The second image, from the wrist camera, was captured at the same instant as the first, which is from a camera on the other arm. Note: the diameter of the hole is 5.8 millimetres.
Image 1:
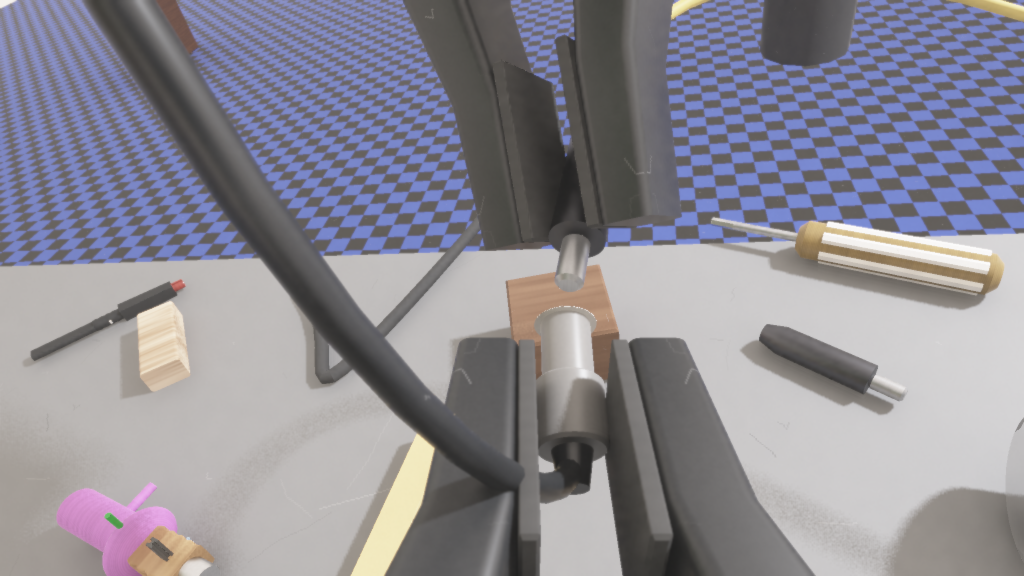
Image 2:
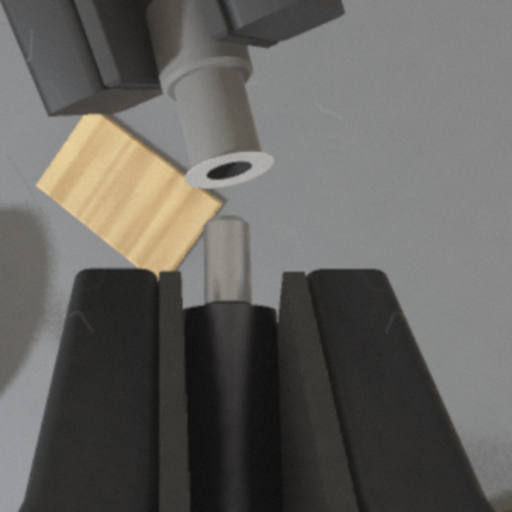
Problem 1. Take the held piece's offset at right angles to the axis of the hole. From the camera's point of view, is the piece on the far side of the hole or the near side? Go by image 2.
The near side
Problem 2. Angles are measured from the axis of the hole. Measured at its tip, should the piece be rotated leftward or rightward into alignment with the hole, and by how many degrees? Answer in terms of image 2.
Leftward, 12°
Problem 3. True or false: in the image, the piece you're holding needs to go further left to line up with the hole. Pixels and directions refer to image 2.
False
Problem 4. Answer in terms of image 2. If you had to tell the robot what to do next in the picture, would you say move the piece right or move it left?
I'd say move it right.
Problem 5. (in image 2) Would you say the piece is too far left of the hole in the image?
Yes
